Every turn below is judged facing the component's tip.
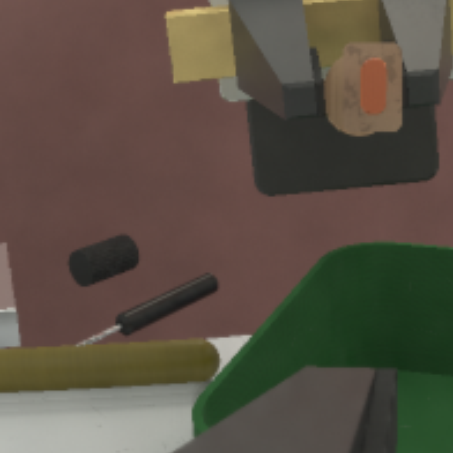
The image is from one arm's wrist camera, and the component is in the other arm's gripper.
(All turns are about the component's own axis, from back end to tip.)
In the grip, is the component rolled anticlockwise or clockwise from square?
Clockwise

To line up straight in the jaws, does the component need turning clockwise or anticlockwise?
Anticlockwise
